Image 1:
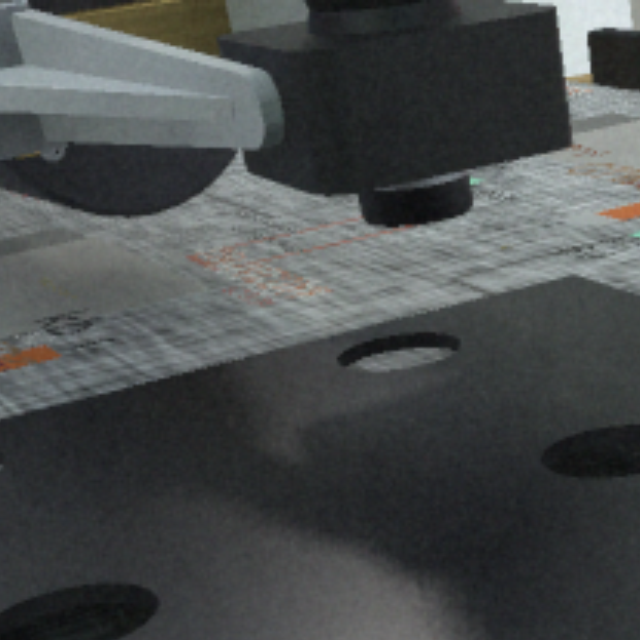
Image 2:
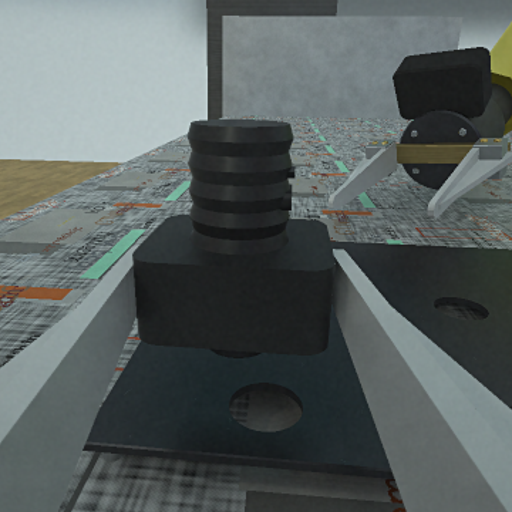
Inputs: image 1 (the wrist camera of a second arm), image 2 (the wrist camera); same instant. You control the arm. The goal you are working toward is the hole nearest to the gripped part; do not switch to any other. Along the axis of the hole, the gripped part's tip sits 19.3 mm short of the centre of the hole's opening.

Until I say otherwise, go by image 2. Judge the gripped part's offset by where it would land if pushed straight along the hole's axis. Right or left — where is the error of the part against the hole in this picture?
Left
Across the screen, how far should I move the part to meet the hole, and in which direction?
7.4 mm to the right
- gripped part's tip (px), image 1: (418, 213)
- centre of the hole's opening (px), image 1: (399, 351)
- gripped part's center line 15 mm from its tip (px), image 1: (400, 108)
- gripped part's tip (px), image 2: (238, 340)
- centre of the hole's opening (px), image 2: (265, 405)
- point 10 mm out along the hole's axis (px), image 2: (267, 372)
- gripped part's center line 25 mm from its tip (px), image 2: (239, 244)
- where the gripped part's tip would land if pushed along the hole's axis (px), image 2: (237, 404)
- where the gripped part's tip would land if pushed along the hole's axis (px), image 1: (440, 339)
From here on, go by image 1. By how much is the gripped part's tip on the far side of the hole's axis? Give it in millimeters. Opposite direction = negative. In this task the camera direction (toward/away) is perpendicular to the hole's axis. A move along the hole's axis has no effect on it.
3.3
